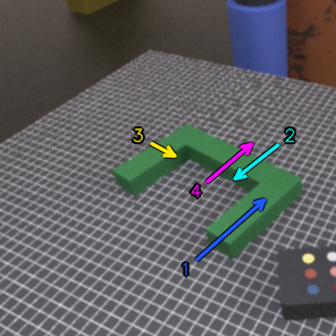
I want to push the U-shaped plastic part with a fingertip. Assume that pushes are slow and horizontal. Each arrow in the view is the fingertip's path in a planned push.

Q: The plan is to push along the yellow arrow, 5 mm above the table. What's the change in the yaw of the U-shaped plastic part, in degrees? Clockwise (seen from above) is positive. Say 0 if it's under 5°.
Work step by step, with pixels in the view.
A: The push goes from [151, 143] to [174, 155].
In the view, it goes mostly right.
The center of mass is at [215, 175].
The push's line passes through the center of mass.
Pushing right, through the center of mass, slides it with almost no turn.
Answer: 0
